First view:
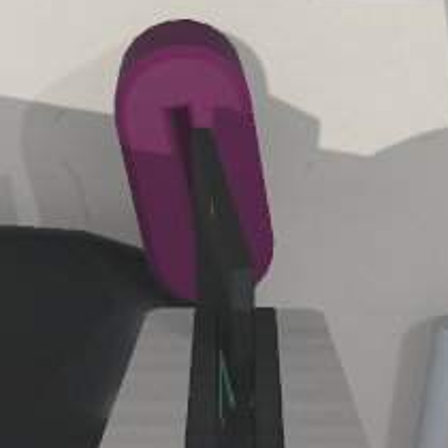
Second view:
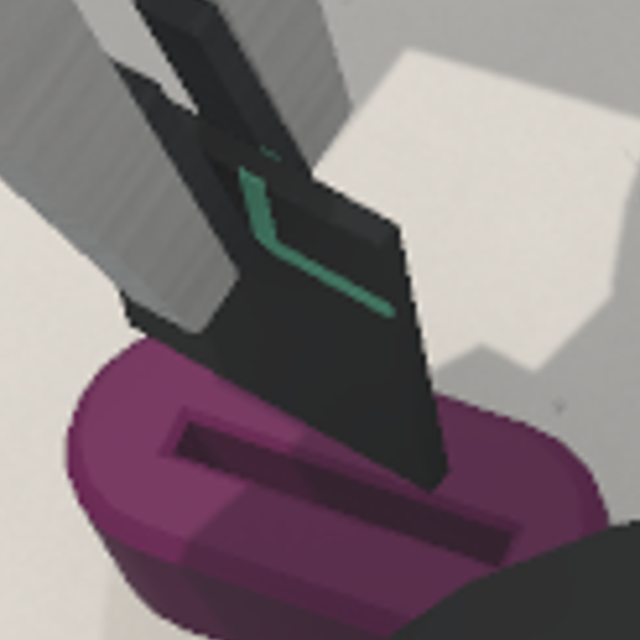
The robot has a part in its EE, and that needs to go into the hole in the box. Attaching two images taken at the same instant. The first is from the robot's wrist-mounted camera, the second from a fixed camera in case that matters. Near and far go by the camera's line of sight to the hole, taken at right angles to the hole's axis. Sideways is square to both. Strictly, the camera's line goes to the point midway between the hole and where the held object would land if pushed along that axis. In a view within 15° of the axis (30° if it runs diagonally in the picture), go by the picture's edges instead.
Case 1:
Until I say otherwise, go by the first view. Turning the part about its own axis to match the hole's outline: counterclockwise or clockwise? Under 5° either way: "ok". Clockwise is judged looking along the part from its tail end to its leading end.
counterclockwise
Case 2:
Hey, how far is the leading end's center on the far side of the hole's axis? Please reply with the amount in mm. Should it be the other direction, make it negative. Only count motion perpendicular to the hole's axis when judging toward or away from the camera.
-1.9
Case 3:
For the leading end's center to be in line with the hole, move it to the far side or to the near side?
far side
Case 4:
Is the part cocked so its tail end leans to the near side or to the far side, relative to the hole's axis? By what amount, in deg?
far side, 3°
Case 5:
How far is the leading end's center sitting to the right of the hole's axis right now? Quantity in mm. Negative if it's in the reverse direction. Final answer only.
0.8
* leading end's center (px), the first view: (202, 215)
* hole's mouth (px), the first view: (194, 194)
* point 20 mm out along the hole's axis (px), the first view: (199, 266)
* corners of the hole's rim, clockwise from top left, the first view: (167, 111), (187, 107), (219, 270), (200, 274)
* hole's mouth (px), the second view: (341, 489)
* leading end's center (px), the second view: (289, 399)
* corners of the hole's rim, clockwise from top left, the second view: (187, 416), (513, 530), (496, 564), (169, 449)
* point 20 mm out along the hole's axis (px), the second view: (277, 357)
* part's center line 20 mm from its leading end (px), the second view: (248, 245)
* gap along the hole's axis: 10.7 mm
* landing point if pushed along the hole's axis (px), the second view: (323, 469)
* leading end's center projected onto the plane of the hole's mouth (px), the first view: (199, 181)
